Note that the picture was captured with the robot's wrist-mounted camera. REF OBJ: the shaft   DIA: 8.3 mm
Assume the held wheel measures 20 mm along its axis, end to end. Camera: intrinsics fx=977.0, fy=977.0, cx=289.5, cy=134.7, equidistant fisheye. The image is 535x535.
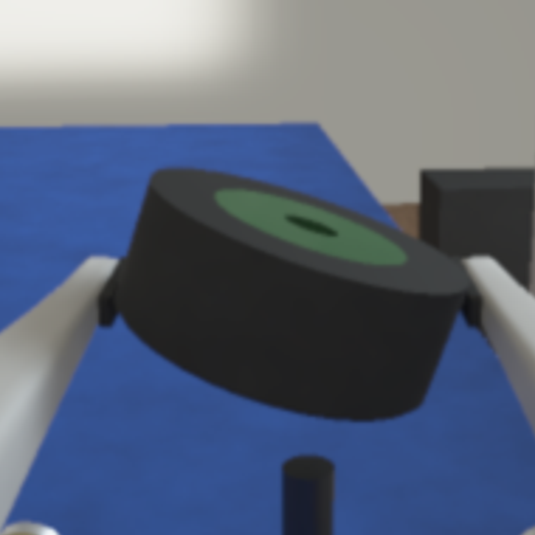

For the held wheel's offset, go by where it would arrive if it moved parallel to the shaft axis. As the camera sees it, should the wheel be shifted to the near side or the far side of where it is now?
the near side
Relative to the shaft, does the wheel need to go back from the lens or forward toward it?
Forward toward the lens, 5.8 mm.
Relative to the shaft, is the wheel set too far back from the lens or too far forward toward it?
Too far back from the lens, 5.8 mm.
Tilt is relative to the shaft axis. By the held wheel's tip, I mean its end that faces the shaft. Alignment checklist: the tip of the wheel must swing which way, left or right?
right
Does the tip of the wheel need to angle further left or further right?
Further right
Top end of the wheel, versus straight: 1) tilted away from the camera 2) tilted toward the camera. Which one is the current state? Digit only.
1
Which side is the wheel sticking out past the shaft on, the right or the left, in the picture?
left
